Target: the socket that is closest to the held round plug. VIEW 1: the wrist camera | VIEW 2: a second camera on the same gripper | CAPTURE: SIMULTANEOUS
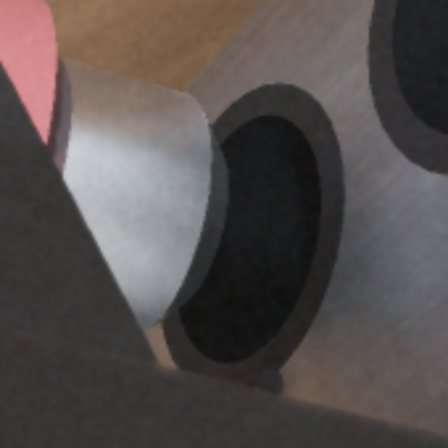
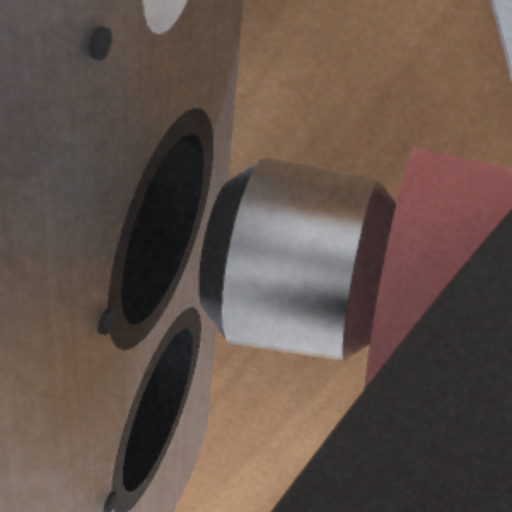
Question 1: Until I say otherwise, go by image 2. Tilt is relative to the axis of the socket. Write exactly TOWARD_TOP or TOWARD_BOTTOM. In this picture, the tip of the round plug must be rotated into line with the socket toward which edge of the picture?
TOWARD_TOP
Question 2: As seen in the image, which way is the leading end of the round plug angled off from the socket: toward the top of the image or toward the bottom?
bottom
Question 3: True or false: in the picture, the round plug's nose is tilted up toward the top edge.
False
